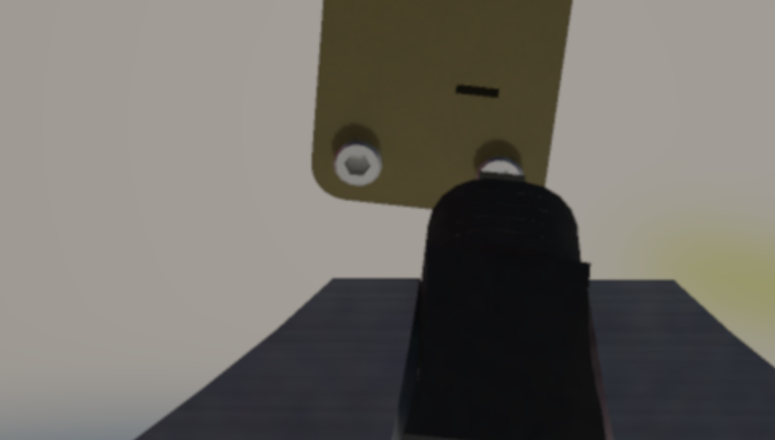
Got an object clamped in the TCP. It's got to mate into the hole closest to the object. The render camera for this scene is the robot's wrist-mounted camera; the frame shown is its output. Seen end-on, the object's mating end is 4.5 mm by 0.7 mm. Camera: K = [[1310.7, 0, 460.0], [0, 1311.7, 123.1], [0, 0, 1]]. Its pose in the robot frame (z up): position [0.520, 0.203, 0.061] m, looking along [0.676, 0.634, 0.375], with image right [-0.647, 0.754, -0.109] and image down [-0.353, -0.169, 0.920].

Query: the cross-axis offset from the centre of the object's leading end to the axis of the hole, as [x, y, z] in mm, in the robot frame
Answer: [1.8, -2.0, -0.1]
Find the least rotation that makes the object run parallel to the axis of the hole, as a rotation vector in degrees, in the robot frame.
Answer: [0, 0, 0]
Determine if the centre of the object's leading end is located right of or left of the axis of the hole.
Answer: Right
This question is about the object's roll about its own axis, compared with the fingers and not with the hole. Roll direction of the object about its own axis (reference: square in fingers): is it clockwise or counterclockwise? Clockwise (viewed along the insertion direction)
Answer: Clockwise
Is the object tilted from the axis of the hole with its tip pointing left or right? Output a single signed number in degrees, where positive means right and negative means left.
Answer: 0
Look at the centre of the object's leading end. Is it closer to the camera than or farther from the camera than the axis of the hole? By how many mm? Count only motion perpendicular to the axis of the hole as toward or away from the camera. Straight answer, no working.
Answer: Farther, 0.4 mm
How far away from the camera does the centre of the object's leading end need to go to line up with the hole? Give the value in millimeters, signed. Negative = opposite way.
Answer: -0.4
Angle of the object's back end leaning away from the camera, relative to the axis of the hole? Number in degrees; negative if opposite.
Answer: 0
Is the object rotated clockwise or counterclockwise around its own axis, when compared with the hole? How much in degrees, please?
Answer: Counterclockwise, 1°
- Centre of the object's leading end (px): (501, 175)
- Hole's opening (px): (477, 90)
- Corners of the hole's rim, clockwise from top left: (456, 84), (499, 88), (498, 97), (455, 93)
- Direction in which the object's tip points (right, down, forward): [0.03, -0.38, 0.92]
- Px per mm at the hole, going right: 8.8
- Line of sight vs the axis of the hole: 21°
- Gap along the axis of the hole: 22.5 mm
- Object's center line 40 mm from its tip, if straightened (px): (505, 413)
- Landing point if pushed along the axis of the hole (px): (500, 94)
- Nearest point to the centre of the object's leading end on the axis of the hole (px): (474, 171)
